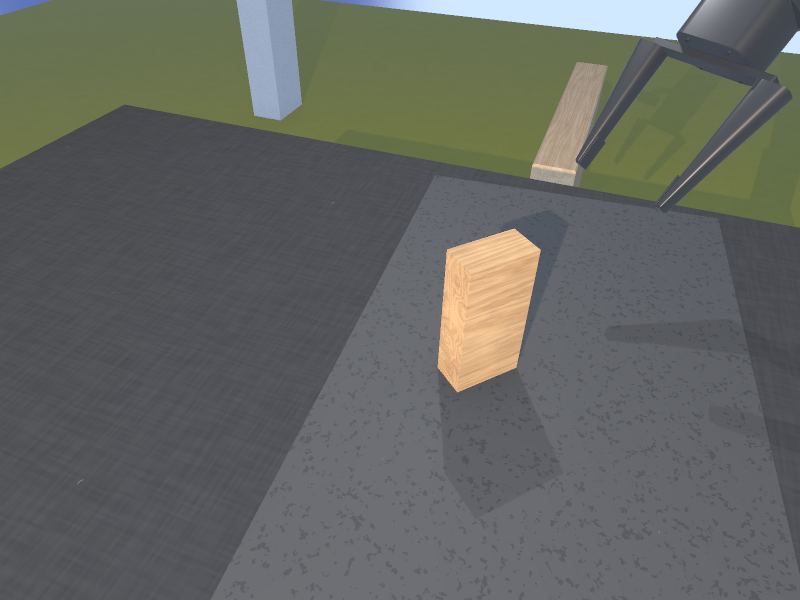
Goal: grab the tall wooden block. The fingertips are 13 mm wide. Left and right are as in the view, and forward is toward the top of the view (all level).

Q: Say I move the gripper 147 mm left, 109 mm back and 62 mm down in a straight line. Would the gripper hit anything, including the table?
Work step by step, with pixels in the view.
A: Path of the gripper's tip: [617, 186] to [430, 340]
Height above the table: 121 mm to 59 mm
Nothing is in the way.
Answer: No
